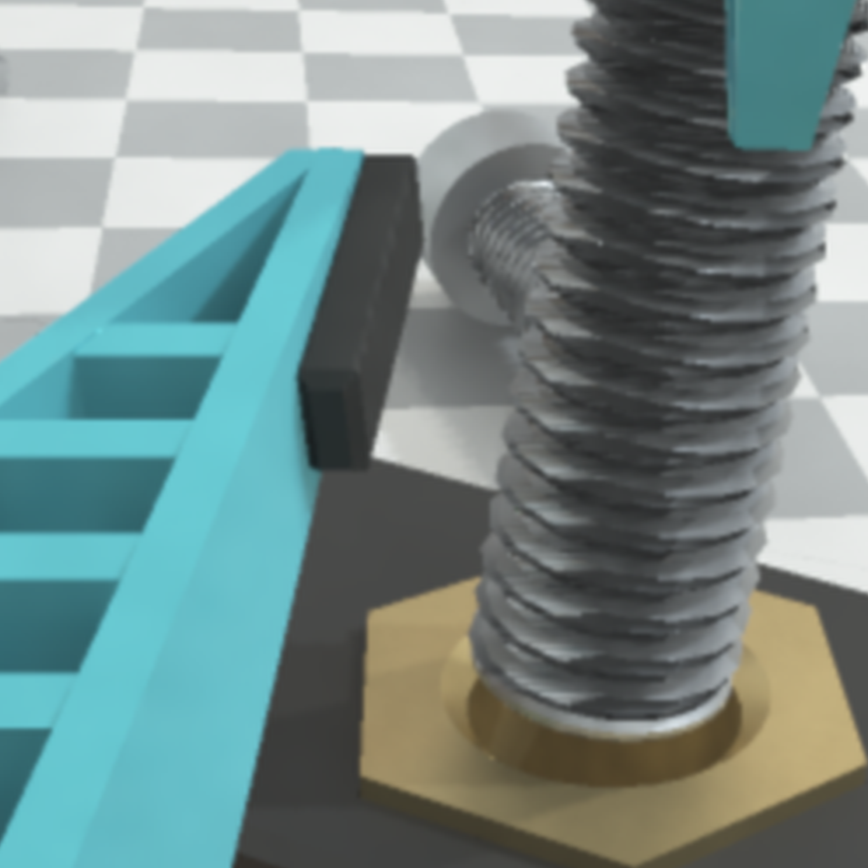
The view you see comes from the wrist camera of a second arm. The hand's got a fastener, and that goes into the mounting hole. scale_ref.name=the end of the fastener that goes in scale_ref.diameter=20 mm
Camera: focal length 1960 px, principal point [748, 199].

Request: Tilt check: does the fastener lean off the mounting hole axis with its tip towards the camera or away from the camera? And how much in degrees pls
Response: 2° towards
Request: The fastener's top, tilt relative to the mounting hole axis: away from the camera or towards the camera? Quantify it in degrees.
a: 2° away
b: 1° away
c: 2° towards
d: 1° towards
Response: a
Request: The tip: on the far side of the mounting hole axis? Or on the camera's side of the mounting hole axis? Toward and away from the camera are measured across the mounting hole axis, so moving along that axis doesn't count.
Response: Camera's side
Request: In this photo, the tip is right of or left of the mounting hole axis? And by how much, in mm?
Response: 1 mm left
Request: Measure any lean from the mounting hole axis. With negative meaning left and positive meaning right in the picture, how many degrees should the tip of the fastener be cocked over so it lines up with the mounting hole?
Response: 6°
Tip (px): [600, 669]
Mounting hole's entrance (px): [607, 684]
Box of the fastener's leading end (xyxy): [477, 604, 722, 741]
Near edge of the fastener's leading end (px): [596, 739]
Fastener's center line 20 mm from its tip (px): [647, 421]
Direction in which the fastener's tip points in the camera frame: [-0.19, 0.94, 0.29]
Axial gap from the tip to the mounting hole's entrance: 3 mm
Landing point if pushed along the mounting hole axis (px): [598, 700]
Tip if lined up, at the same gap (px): [609, 652]
